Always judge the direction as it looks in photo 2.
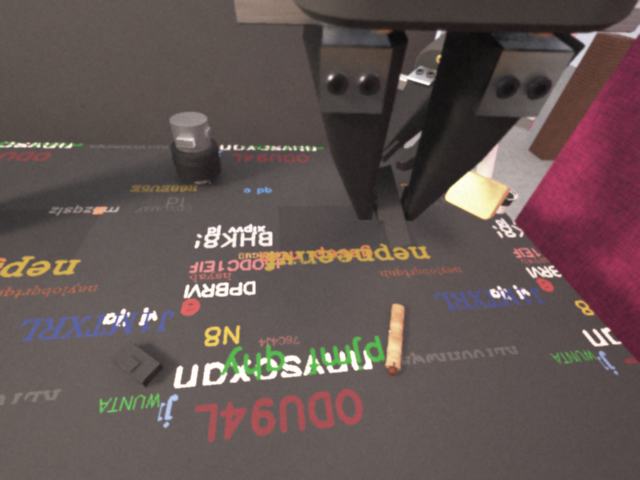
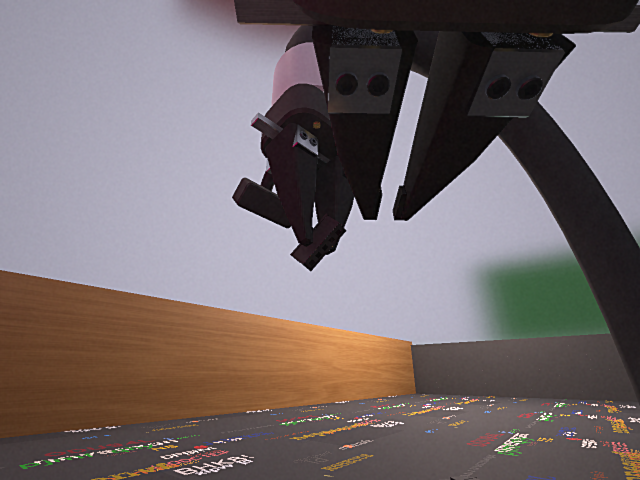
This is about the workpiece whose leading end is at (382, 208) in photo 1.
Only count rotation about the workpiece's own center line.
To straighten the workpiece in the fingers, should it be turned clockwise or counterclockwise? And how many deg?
counterclockwise, 16°
